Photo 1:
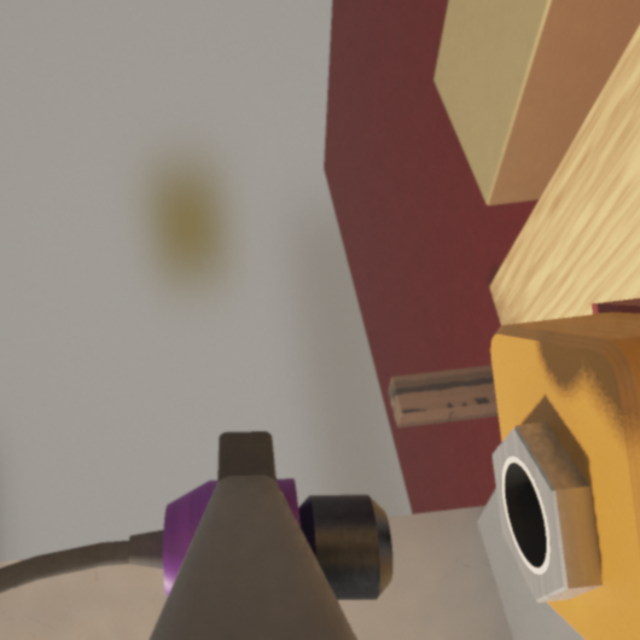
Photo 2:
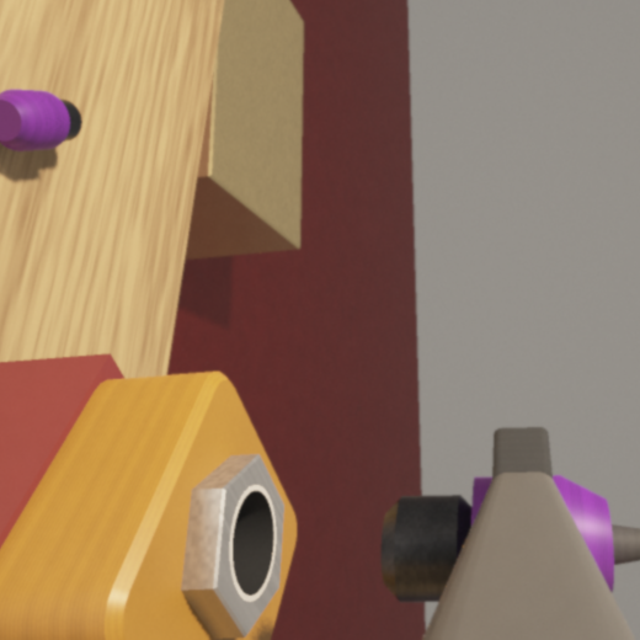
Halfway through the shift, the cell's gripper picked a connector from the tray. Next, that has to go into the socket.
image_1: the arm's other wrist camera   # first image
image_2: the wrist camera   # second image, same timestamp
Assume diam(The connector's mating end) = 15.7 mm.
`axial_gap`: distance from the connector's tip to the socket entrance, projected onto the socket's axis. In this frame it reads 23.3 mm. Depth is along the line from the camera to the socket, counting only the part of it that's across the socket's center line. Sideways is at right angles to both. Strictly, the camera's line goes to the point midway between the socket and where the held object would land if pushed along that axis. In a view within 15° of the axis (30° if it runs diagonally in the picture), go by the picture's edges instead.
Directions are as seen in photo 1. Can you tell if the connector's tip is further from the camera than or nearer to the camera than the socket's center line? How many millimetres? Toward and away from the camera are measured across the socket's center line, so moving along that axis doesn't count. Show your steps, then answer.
Photo 1: leading end at [386, 545], socket at [524, 514]
Photo 2: leading end at [387, 548], socket at [254, 541]
Let g be the gap along the axis, d the offset away from photo 1's camera, and s the offset downward in photo 1
s ≈ 2.3 mm
In photo 1 it looks 21.2 mm out along the axis: 0.95 g + 0.32 d = 21.2
In photo 2 it looks 1.9 mm across the axis (down is positive): -0.97 d - 0.25 s = 1.9
Solving: g = 23.2 mm, d = -2.6 mm
Answer: nearer, 2.6 mm
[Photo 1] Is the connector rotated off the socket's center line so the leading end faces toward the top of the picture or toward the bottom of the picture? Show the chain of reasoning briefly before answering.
Leading end at [386, 545]
30 mm back along its center line: [196, 548]
If it were straight, that would be at [197, 567]
The difference has a component of 18.7 px toward the top of the picture
At about 6.7 px/mm, that's 18.7 / 6.7 = 2.8 mm
Its tail end leans asin(2.8 / 30) = 5° that way, so its leading end points toward the bottom of the picture
Answer: down
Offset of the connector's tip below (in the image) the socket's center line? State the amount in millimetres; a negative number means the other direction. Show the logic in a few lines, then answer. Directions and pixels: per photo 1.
Leading end at [386, 545], socket at [524, 514]
Gap along the axis ≈ 23.3 mm
Pushed straight in, it lands at [533, 528]
Its miss has a component of 15.6 px toward the bottom of the picture
Scale that way ≈ 6.74 px/mm
Offset = 15.6 / 6.74 = 2.3 mm
Answer: 2.3
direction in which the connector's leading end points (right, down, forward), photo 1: [1.00, -0.03, -0.05]
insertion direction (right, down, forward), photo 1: [0.99, -0.12, -0.02]
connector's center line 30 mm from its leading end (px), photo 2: [578, 545]
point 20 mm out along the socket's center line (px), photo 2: [371, 536]
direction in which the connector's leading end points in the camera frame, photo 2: [-1.00, 0.03, 0.05]
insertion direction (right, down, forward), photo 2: [-0.99, 0.09, 0.12]
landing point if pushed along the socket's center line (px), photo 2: [246, 554]
